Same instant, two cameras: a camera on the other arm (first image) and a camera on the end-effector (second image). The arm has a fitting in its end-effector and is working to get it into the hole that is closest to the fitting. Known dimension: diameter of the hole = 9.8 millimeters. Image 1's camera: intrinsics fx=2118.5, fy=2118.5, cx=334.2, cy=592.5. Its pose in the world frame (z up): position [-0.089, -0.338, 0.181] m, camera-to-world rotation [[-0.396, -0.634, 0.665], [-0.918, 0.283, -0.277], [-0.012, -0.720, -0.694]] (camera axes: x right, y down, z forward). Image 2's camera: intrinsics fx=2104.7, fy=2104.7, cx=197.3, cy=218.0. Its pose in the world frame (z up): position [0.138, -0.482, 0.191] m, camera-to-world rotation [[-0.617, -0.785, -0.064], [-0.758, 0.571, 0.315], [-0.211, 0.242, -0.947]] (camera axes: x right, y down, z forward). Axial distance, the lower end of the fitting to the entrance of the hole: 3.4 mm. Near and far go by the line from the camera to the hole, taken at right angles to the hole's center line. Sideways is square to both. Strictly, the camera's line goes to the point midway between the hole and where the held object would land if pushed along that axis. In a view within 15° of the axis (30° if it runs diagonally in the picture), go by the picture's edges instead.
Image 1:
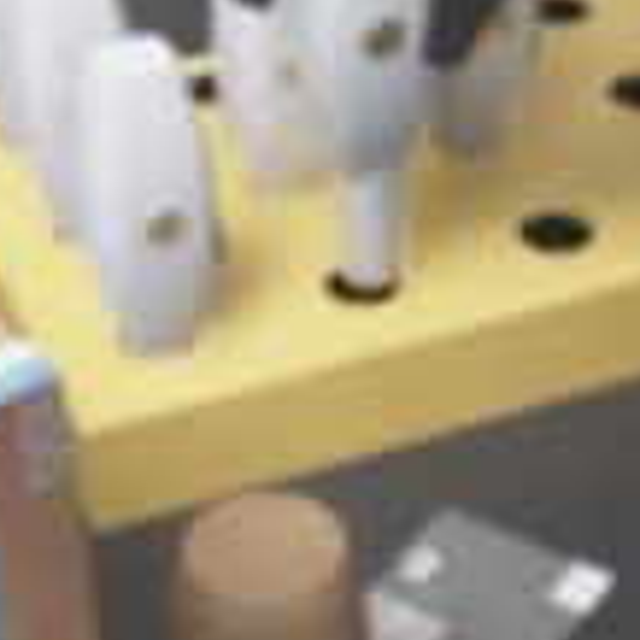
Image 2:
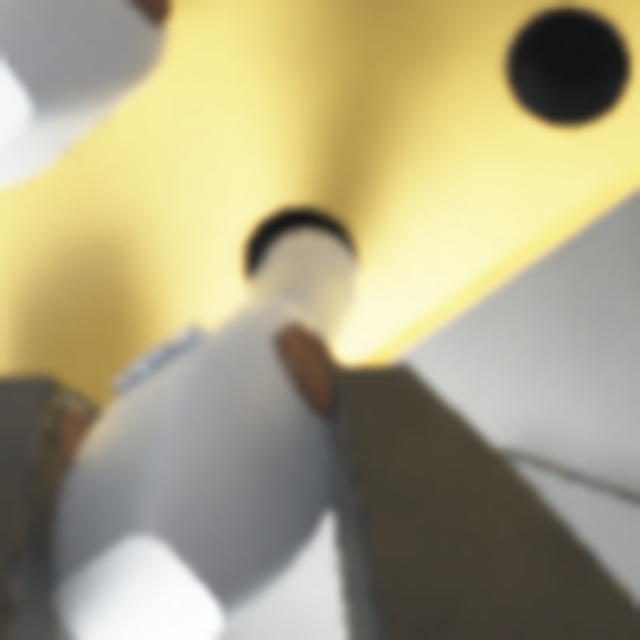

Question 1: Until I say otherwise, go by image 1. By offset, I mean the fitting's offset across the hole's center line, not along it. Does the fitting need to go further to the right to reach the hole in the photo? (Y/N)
N
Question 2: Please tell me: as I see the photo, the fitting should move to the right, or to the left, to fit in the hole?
To the left
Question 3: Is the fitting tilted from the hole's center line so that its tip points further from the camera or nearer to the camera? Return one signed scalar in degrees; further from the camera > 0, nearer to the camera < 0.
4
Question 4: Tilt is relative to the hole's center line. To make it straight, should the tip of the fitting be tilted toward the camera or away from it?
The tip should be tilted 4° toward the camera.
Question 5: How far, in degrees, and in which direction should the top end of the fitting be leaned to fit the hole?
3° to the right
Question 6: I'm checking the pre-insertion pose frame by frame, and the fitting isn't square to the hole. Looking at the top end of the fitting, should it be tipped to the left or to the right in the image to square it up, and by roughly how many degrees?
To the right, about 3°
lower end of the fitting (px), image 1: [374, 266]
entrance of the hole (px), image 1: [362, 284]
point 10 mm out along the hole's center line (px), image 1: [362, 219]
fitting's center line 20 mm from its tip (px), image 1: [366, 137]
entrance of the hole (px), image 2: [299, 263]
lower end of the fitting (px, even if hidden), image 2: [311, 278]
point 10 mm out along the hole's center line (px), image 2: [279, 296]
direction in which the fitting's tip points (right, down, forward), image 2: [0.24, -0.32, 0.92]
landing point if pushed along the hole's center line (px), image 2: [318, 267]
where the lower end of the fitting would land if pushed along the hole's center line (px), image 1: [374, 287]
